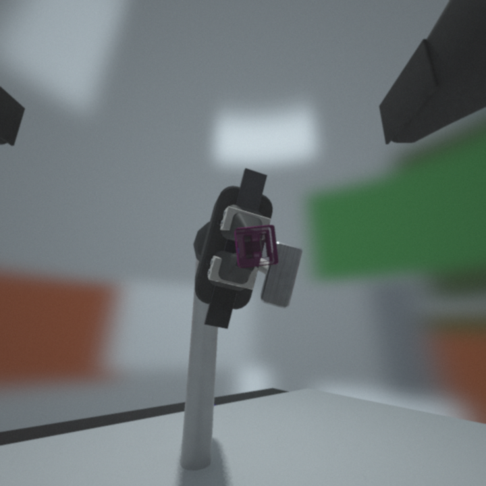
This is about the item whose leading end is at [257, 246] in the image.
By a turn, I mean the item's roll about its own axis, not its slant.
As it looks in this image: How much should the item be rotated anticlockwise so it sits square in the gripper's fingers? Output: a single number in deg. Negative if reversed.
-21
